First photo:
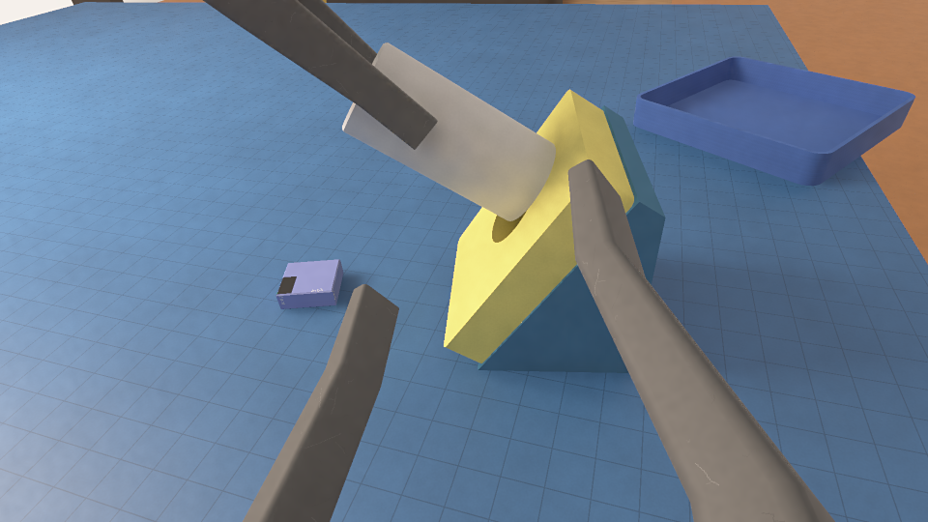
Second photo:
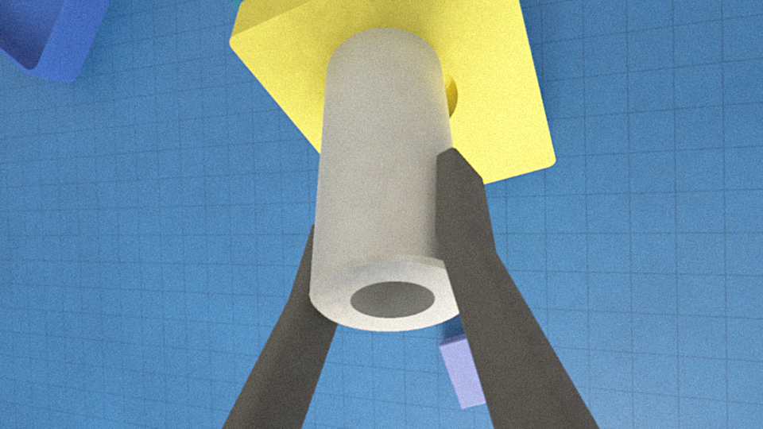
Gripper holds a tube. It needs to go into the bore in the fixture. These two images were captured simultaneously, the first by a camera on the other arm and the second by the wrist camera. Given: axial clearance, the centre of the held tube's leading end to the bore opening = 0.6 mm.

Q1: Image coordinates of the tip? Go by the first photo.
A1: (528, 182)
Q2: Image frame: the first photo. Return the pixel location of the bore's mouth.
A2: (514, 204)
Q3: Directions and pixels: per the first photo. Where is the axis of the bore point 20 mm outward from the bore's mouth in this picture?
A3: (474, 181)
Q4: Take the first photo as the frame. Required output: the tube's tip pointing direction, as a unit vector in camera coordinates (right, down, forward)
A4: [0.86, 0.43, 0.28]
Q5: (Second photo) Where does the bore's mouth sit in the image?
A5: (402, 101)
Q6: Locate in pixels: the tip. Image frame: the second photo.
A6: (384, 79)
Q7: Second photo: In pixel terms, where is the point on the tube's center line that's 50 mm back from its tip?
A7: (389, 206)
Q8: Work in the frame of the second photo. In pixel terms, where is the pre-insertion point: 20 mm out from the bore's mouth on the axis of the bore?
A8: (404, 146)
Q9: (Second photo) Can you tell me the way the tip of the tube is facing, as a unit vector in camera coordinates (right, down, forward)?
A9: [-0.03, -0.81, 0.58]
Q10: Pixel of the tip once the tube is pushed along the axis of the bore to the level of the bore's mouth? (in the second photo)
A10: (384, 78)
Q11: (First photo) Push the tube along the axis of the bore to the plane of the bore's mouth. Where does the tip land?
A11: (529, 182)
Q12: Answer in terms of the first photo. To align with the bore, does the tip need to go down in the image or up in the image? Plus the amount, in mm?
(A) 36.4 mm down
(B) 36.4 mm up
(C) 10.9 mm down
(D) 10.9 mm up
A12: C
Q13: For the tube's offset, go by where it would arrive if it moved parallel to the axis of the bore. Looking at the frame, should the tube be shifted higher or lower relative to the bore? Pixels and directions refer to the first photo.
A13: Lower
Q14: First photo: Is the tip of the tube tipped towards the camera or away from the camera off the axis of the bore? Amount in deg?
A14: Away, 1 degree
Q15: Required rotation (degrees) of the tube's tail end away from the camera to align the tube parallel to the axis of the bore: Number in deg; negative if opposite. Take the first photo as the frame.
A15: 1
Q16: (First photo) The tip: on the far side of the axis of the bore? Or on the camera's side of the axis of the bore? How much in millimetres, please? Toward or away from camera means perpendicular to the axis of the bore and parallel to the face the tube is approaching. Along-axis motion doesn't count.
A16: Camera's side, 3.4 mm
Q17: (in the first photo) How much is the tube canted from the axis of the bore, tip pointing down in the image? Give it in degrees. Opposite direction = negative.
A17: 0
